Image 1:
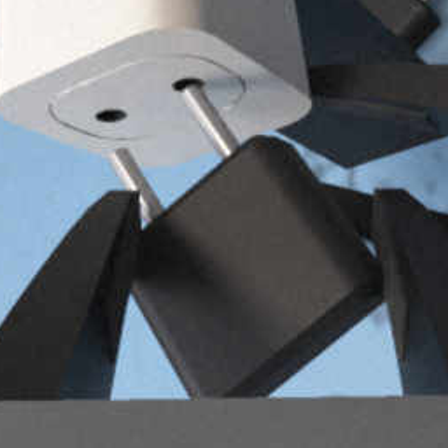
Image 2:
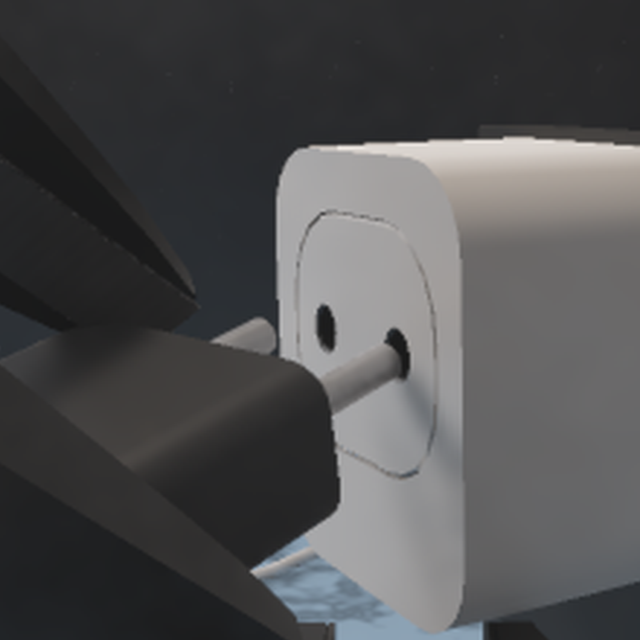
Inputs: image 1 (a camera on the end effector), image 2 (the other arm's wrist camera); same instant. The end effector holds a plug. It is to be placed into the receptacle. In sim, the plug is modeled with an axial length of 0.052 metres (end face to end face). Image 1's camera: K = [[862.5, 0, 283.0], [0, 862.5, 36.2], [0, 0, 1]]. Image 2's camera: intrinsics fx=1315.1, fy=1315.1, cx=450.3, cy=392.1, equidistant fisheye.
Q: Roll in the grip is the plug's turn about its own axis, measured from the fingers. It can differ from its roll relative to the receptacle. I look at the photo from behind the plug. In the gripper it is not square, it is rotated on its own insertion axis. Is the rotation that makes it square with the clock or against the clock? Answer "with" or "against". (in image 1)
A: with

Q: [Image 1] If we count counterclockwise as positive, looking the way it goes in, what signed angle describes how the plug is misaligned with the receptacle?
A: -5°

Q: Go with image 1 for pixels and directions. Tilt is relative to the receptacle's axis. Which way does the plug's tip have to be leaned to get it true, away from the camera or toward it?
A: Toward

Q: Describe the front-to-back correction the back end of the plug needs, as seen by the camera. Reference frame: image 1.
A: Leaning away from the camera

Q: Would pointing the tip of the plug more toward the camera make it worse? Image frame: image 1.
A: No

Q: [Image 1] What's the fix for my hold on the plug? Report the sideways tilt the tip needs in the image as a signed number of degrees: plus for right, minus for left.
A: 25°

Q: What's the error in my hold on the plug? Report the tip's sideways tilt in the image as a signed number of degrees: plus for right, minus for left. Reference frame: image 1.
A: -25°

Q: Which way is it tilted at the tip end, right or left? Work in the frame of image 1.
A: left
